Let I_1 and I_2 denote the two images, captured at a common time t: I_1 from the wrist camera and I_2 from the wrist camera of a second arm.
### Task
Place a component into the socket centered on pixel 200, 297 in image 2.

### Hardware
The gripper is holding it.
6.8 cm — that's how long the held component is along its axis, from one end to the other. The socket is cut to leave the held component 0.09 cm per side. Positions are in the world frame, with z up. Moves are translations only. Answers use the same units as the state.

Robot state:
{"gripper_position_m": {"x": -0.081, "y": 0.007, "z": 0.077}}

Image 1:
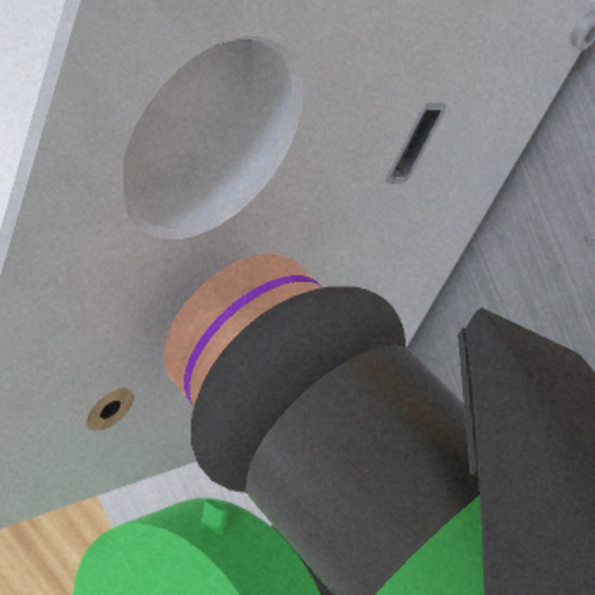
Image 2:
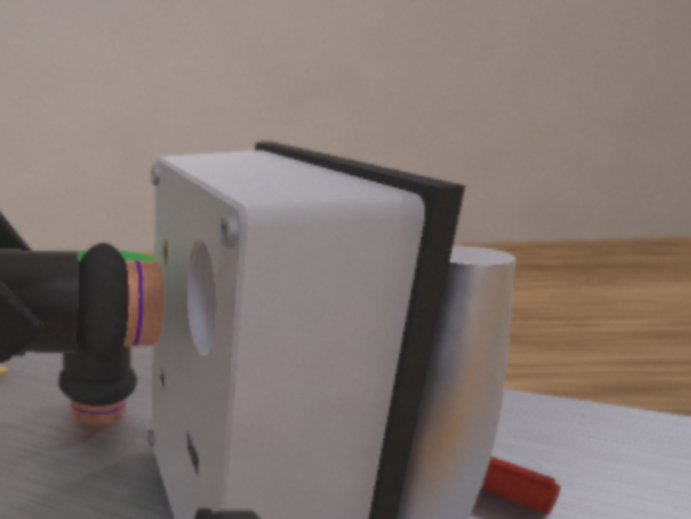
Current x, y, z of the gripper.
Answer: {"x": -0.081, "y": 0.007, "z": 0.077}
